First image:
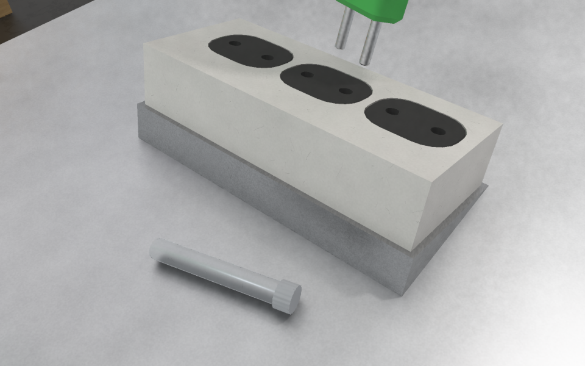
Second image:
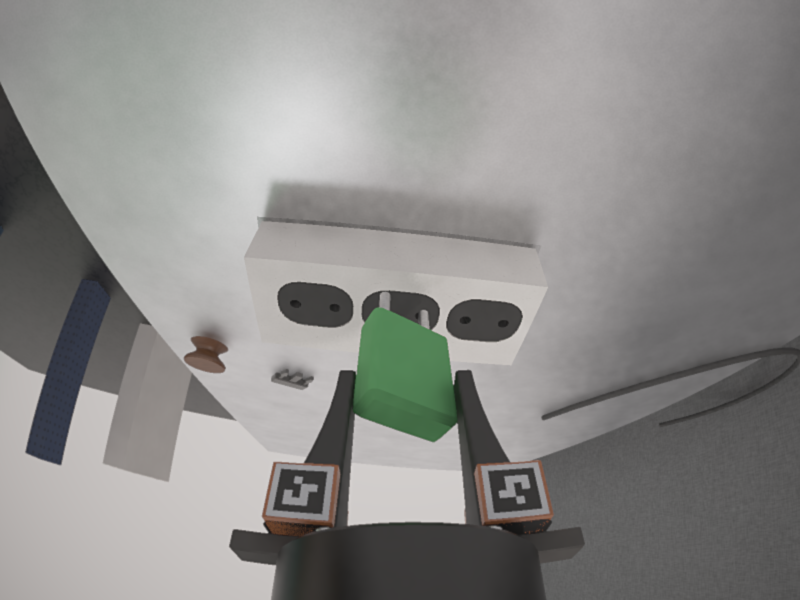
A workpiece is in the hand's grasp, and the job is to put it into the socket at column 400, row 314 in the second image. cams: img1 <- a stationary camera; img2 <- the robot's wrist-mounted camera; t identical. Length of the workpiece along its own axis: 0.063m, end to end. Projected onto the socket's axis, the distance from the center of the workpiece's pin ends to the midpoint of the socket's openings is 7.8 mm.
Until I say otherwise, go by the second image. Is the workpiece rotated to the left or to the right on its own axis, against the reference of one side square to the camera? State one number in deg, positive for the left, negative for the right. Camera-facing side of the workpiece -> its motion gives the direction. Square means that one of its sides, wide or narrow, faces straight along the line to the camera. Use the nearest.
-32

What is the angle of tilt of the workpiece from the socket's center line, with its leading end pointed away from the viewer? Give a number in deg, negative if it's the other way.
9

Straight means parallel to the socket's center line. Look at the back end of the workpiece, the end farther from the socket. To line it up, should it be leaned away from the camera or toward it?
Away

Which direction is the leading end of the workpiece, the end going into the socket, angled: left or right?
left

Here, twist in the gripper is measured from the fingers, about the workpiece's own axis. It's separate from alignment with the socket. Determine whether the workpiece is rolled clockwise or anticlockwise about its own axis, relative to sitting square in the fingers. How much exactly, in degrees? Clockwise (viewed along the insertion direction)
30° clockwise

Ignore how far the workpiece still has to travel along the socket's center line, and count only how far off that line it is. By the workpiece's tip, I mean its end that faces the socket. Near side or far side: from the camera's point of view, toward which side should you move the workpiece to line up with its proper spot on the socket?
Far side

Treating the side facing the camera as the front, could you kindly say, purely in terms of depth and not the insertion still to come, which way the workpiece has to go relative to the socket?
Toward the back

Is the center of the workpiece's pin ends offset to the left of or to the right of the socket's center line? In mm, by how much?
2 mm right

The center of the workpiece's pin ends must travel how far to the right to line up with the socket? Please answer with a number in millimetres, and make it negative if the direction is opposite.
-2

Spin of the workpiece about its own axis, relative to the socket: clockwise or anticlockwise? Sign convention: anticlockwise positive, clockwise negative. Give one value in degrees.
-25

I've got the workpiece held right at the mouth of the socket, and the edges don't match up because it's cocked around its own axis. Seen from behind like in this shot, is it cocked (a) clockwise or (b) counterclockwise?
a
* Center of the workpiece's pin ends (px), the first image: (351,56)
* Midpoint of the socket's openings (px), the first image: (326,82)
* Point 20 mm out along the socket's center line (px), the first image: (334,34)
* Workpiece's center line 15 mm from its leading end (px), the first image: (361,19)
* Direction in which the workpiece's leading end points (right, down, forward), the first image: [-0.23, 0.86, 0.45]
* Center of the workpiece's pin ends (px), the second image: (404,304)
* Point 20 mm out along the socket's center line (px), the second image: (398,347)
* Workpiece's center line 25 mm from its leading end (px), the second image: (405,343)
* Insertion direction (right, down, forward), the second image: [0.04, -0.70, 0.71]
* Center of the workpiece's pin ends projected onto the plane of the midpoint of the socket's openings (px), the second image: (405,291)
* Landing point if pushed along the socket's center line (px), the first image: (347,74)

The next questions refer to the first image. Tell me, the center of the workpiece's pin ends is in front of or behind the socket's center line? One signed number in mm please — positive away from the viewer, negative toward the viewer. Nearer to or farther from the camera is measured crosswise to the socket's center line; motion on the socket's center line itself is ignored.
12

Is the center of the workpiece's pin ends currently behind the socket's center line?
Yes
